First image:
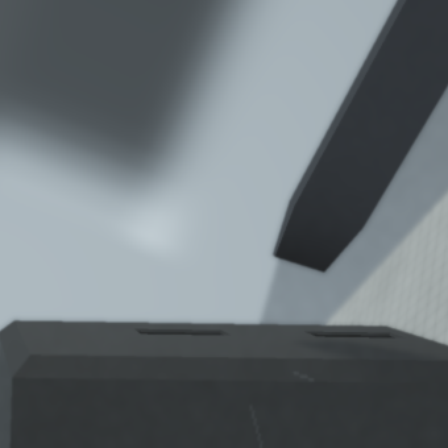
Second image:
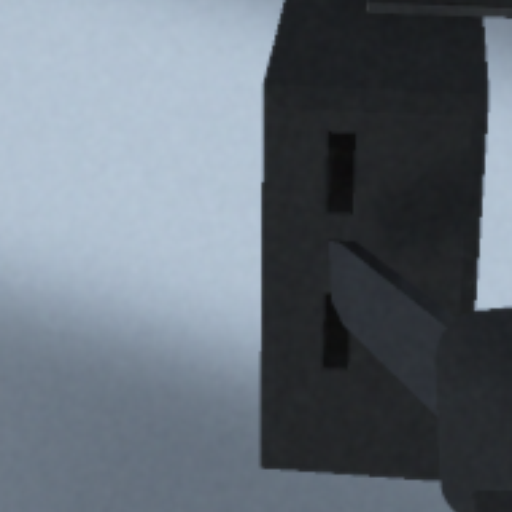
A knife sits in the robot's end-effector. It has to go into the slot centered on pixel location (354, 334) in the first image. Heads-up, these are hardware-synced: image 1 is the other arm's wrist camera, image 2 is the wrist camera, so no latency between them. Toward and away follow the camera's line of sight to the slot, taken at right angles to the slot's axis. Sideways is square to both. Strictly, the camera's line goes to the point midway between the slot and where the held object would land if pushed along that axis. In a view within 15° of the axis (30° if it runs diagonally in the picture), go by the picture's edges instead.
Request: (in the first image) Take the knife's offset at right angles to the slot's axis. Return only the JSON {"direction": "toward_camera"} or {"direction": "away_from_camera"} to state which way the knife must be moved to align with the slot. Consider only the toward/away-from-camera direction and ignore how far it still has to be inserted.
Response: {"direction": "away_from_camera"}
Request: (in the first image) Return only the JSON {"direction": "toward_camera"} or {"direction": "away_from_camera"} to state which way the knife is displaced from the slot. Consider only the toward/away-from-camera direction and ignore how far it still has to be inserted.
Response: {"direction": "toward_camera"}
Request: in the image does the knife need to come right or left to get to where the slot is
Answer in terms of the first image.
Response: right
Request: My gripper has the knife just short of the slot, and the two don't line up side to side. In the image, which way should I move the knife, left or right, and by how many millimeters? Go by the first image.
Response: Right, 8 mm
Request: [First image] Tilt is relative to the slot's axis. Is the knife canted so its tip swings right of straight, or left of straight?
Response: Left
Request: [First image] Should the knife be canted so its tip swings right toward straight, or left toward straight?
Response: Right
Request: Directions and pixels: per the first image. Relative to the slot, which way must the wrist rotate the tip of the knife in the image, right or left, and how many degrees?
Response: Right, 23 degrees
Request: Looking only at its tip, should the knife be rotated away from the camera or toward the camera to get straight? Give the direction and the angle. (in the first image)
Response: Toward the camera, 10°
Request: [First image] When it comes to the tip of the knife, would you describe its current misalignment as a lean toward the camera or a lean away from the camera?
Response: Away
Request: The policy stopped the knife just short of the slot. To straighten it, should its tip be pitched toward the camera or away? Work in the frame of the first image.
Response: Its tip should be pitched toward the camera.
